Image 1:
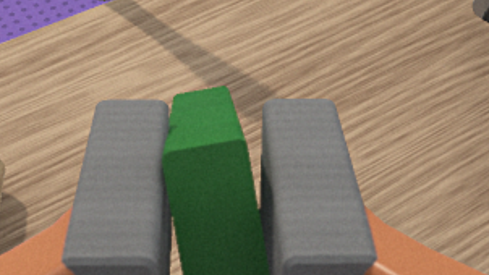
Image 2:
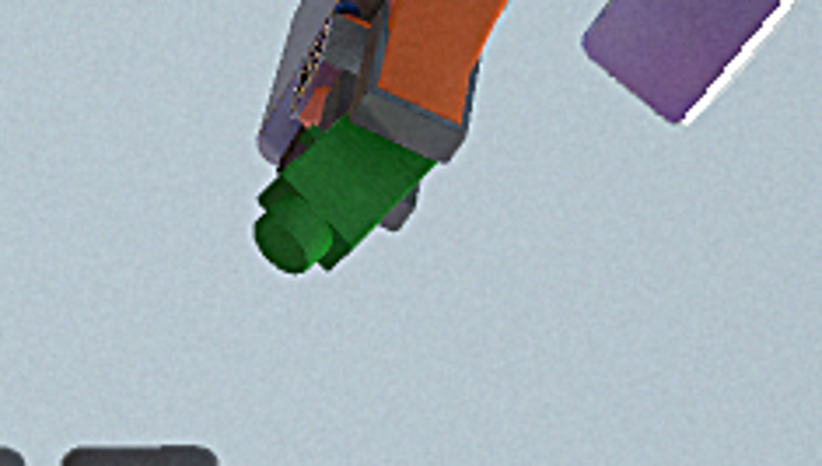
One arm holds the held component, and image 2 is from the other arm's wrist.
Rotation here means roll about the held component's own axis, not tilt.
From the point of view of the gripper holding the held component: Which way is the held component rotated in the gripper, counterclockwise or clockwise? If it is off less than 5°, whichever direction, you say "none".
counterclockwise
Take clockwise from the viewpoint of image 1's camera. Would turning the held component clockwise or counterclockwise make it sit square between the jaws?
clockwise
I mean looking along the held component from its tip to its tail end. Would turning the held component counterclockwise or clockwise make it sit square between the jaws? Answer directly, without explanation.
counterclockwise
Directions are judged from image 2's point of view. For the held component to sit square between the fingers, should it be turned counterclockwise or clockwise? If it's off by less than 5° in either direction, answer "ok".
counterclockwise
